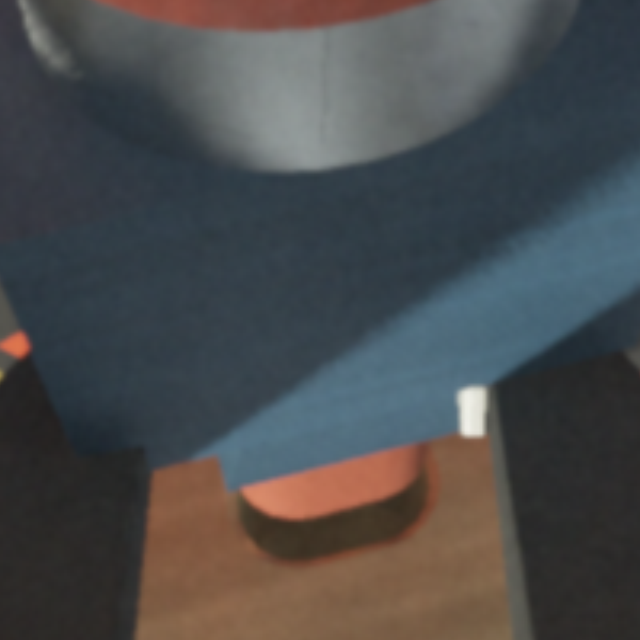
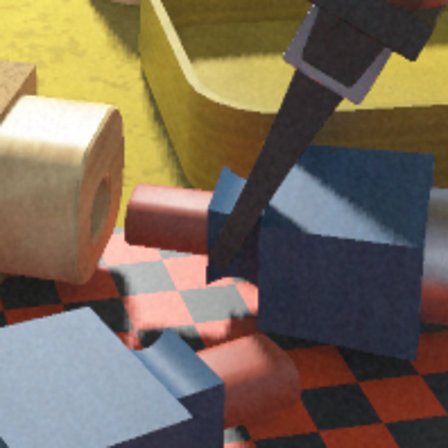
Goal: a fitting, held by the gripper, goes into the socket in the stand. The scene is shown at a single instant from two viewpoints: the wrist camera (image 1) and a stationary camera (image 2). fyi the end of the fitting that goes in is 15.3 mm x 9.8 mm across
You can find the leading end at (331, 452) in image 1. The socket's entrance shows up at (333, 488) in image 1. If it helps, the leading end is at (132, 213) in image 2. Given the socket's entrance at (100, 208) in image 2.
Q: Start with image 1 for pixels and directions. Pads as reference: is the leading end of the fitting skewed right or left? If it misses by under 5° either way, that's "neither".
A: neither
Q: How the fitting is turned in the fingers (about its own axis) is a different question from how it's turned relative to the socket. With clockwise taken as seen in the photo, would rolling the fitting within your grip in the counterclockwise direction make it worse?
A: Yes
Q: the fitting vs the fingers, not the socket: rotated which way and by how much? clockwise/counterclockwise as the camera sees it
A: counterclockwise, 15°
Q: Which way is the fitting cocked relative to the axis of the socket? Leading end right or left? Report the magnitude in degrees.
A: 0°
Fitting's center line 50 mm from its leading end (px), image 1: (311, 63)
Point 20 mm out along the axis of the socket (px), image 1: (328, 373)
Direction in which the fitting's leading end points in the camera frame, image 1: [0.02, 0.55, 0.83]
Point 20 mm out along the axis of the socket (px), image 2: (197, 221)
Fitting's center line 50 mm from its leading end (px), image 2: (384, 247)
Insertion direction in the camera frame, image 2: [-0.95, -0.07, 0.31]
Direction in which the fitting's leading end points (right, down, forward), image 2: [-0.95, -0.07, 0.31]
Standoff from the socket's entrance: 7 mm
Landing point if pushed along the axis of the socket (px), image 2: (100, 208)
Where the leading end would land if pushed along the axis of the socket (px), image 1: (333, 488)
